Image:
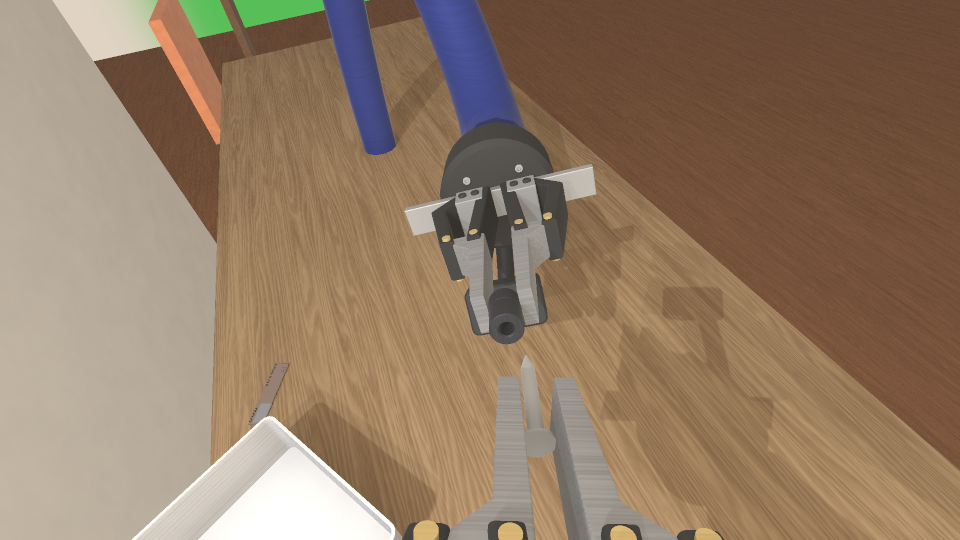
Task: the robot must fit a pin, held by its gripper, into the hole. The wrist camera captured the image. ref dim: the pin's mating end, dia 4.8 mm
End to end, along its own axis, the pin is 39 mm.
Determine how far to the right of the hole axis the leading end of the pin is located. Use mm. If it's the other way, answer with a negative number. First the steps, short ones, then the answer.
Tip at [525, 355], hole at [506, 329]
Gap along the axis ≈ 25.3 mm
Pushed straight in, it lands at [520, 319]
Its miss has a component of 15.2 px to the right
Scale that way ≈ 2.49 px/mm
Offset = 15.2 / 2.49 = 6.1 mm
Final answer: 6.1
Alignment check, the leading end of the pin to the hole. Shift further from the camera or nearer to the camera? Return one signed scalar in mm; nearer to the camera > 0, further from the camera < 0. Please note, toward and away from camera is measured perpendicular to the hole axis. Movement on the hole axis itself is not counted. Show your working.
Tip at [525, 355], hole at [506, 329]
Gap along the axis ≈ 25.3 mm
Pushed straight in, it lands at [520, 319]
Its miss has a component of 8.7 px nearer to the camera
Scale that way ≈ 2.15 px/mm
Offset = 8.7 / 2.15 = 4.0 mm
Final answer: -4.0
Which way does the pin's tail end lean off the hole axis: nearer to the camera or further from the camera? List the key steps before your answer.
If it were straight, the pin would be seen about 35° from end-on
It's seen about 39° from end-on
Its tail end leans 39 - 35 = 4° further from the camera, so its tip points nearer to the camera
Final answer: Further
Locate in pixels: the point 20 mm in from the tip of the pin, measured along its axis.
[531, 396]
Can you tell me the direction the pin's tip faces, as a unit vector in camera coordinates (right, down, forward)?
[0.00, -0.47, 0.88]
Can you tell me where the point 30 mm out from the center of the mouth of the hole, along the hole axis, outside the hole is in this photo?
[510, 374]
